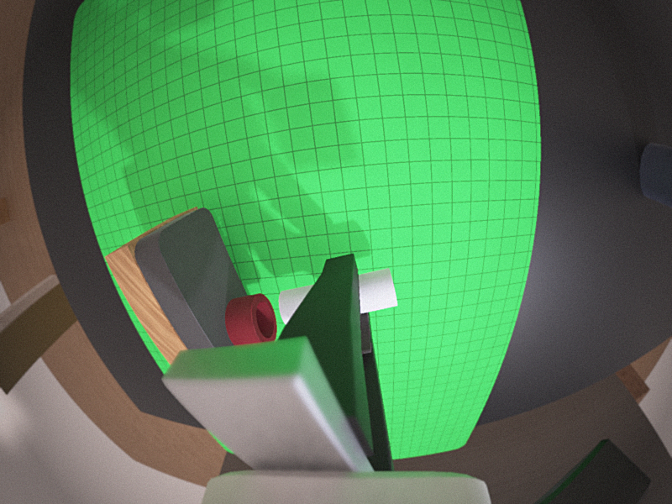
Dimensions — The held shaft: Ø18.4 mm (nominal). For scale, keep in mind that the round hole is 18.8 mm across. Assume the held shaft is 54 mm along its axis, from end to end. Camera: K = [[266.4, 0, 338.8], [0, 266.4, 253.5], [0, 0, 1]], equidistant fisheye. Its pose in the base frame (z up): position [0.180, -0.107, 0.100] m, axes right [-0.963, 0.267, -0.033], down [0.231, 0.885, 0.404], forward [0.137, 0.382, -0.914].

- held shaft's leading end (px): (286, 308)
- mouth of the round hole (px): (265, 319)
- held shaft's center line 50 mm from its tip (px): (384, 288)
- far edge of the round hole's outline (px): (273, 318)
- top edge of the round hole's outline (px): (262, 301)
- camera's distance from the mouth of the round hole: 13.6 cm
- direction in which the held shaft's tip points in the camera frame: [-0.97, 0.22, 0.13]
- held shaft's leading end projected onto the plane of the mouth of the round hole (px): (268, 311)
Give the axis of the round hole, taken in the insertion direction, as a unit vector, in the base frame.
[1.00, 0.00, 0.00]
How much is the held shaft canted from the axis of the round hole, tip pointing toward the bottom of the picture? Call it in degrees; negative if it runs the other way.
0
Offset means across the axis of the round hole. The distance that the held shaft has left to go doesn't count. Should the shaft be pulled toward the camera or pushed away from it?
pulled
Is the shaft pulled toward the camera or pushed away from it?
pushed
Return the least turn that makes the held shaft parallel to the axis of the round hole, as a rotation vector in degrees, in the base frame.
[0, 0, 1]
